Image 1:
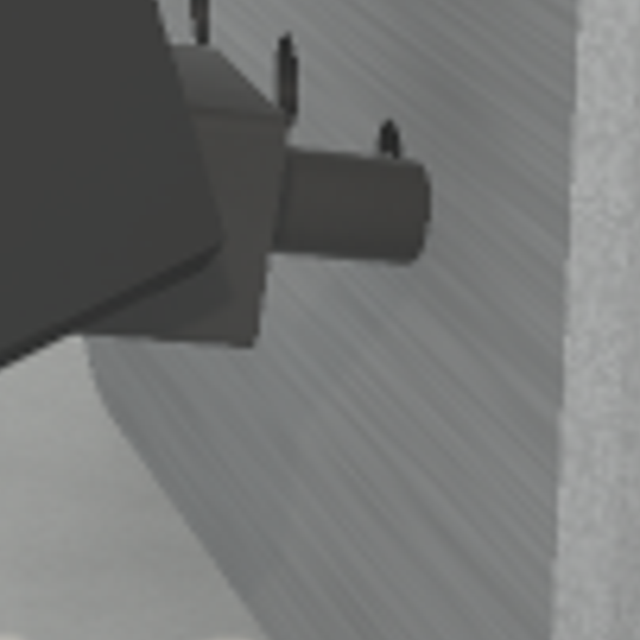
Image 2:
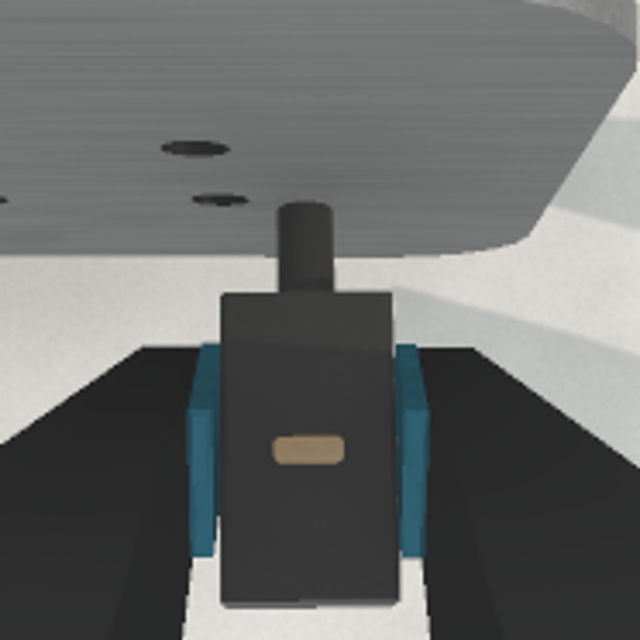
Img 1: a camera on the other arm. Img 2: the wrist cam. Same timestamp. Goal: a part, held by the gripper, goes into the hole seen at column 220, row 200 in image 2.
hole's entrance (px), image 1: [390, 171]
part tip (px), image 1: [414, 213]
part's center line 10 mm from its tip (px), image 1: [251, 197]
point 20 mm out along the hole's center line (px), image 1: [66, 179]
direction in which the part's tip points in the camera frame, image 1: [0.92, 0.04, 0.38]
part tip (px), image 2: [304, 210]
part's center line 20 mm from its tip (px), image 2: [307, 387]
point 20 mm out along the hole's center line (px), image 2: [217, 381]
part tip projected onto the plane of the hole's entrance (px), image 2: [304, 201]
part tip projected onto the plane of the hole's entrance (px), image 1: [430, 212]
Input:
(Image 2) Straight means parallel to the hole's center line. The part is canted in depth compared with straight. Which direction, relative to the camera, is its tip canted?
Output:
Away from the camera
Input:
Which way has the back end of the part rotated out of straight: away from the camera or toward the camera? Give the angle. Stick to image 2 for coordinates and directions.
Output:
Toward the camera, 8°
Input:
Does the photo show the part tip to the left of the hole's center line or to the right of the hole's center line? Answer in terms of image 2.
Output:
right
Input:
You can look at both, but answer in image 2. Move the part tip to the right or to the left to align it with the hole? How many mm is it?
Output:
9.3 mm left
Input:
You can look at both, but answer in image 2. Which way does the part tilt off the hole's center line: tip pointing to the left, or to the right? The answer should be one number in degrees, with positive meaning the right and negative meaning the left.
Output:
-1
